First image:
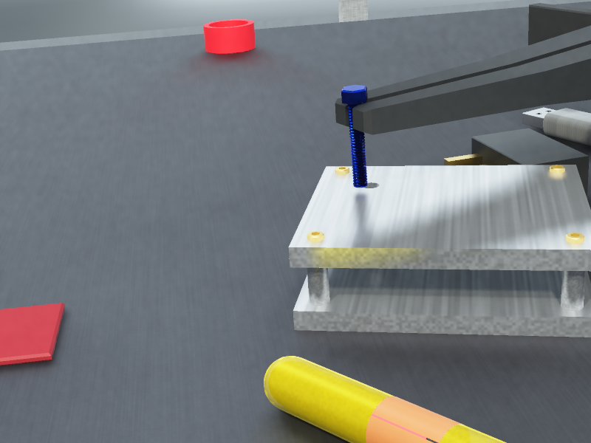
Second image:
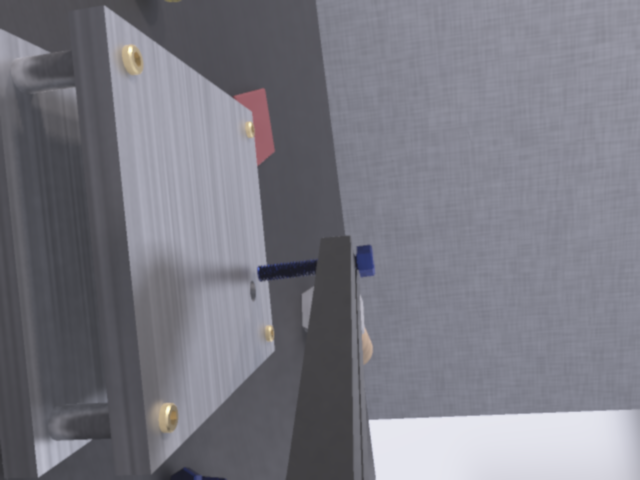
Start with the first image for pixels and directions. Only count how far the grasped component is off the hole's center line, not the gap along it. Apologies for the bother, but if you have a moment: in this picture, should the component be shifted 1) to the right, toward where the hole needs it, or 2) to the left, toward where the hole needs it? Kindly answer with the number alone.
1
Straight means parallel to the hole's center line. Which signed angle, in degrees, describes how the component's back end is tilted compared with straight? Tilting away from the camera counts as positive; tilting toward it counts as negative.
-2°
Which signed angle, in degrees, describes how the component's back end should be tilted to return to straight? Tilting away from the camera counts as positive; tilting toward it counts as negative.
+2°
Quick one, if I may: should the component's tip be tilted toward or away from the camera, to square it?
Toward
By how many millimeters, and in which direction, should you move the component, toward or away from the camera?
3.4 mm away from the camera
